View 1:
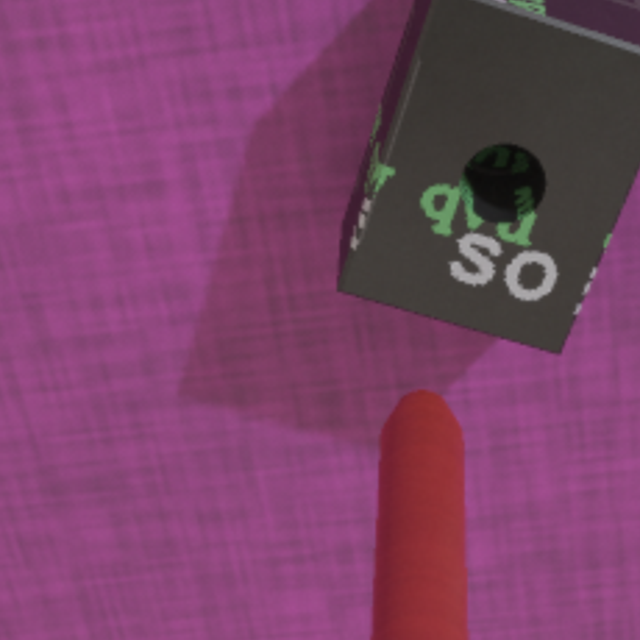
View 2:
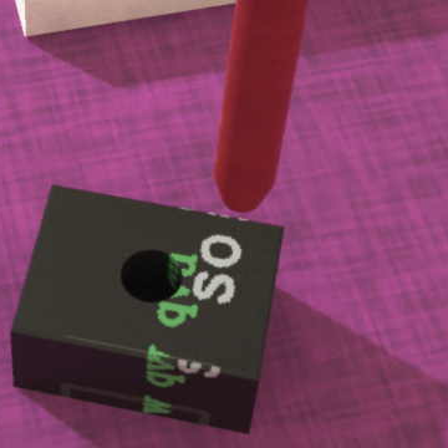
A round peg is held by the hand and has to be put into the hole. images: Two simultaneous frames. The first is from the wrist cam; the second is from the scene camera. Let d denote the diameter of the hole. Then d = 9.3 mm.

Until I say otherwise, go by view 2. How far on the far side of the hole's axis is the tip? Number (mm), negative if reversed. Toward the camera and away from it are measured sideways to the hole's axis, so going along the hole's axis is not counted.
-6.4
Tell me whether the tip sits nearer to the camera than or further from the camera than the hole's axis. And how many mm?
6.4 mm nearer
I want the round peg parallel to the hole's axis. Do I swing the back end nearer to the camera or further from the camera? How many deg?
0 degrees
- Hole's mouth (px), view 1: [503, 184]
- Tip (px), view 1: [422, 413]
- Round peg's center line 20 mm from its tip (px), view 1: [420, 534]
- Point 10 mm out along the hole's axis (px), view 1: [507, 225]
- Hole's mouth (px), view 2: [151, 275]
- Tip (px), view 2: [241, 196]
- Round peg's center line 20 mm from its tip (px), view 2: [256, 100]
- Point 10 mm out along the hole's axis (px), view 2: [154, 238]
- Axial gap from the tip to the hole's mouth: 31.7 mm
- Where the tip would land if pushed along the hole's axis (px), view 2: [222, 322]
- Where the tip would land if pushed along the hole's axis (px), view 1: [421, 262]
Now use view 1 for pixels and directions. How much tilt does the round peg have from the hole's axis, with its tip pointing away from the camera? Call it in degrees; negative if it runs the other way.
0
